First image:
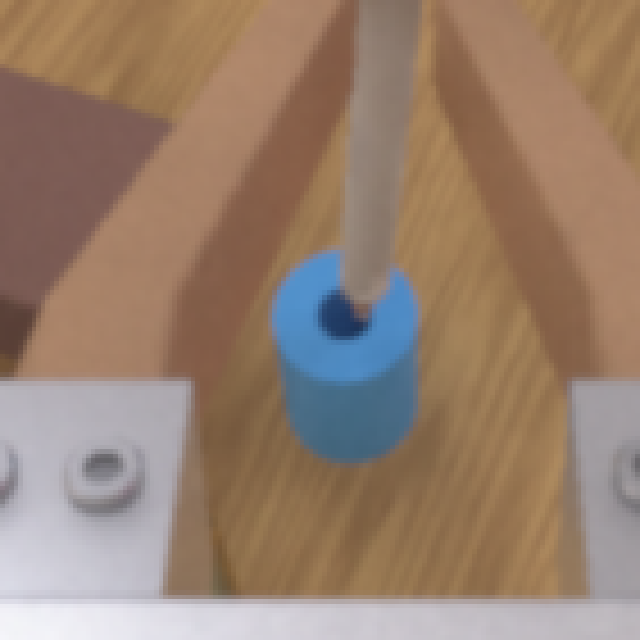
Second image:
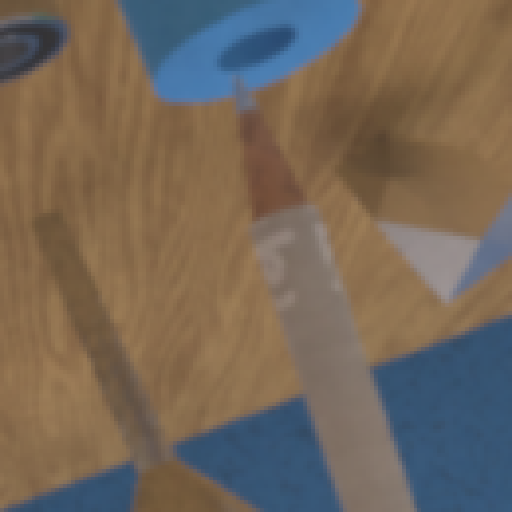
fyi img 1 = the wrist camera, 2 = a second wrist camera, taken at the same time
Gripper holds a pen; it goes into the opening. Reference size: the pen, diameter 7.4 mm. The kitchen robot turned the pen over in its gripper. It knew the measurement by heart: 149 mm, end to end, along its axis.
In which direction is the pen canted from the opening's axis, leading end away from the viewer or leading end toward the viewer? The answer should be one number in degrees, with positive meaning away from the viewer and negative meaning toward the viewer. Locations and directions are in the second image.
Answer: 1.4

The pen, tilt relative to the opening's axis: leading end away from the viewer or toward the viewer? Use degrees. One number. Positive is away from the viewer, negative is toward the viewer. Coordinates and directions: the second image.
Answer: 1.4

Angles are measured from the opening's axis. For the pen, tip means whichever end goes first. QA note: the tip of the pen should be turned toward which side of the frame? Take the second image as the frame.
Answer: Left

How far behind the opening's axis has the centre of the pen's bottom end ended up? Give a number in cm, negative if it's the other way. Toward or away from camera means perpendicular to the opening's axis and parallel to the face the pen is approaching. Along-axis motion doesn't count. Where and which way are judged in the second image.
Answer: -0.1

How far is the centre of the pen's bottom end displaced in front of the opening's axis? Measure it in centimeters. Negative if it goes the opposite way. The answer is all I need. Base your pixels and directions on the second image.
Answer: 0.1
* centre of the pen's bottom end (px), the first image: (362, 318)
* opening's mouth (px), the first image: (345, 314)
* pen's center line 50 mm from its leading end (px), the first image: (376, 156)
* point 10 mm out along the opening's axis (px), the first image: (342, 283)
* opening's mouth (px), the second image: (257, 49)
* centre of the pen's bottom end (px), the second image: (236, 76)
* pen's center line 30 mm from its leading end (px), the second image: (339, 389)
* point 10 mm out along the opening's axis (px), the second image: (299, 156)
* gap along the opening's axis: 0.2 cm
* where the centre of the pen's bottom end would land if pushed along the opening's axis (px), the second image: (228, 57)
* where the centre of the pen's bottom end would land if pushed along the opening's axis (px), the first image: (362, 323)

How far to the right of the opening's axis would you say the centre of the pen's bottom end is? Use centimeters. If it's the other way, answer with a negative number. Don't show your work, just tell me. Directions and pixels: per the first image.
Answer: 0.3

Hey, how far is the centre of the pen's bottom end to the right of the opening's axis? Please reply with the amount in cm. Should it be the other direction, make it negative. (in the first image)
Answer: 0.3
